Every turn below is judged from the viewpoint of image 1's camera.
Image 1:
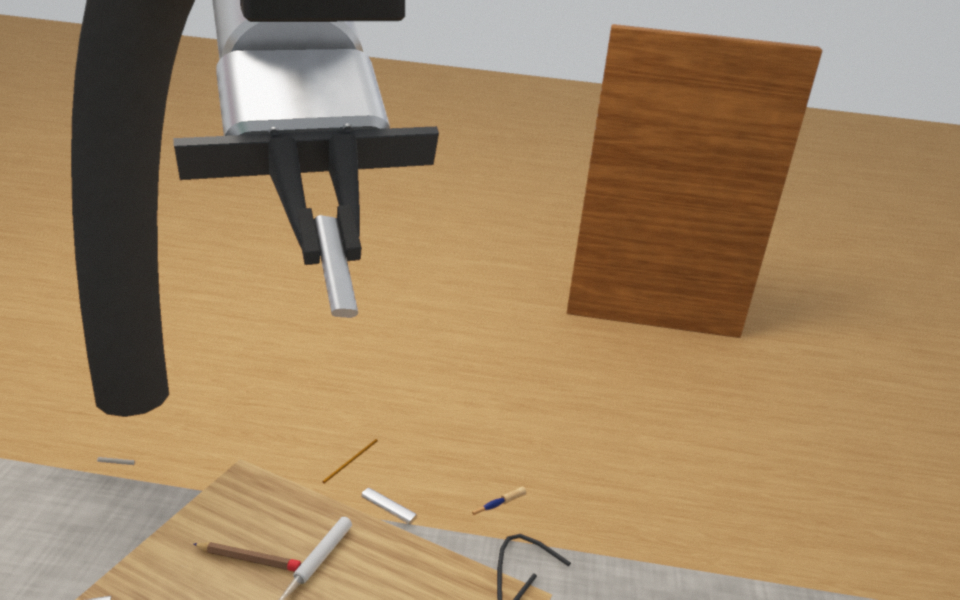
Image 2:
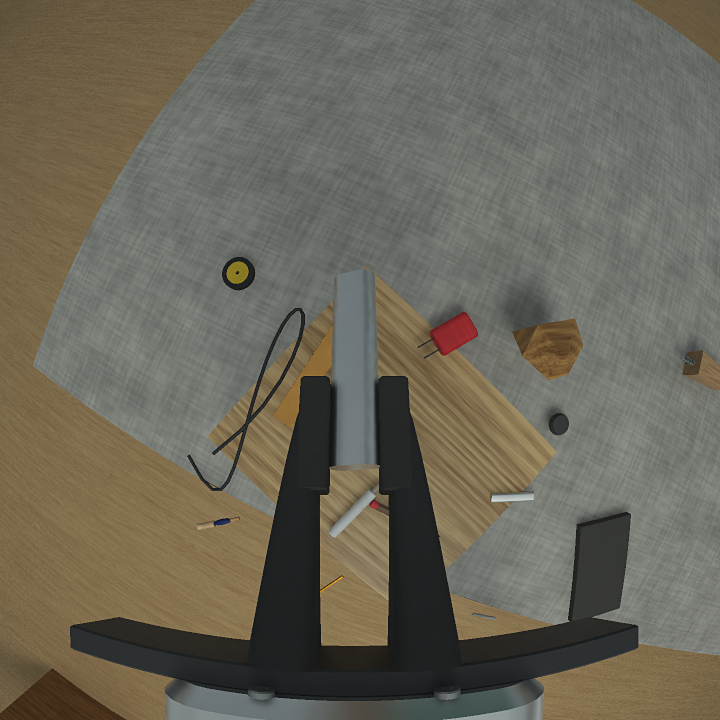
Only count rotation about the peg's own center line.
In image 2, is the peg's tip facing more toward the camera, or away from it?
away
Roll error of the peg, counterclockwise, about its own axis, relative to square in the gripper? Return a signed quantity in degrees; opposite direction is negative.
-18.3
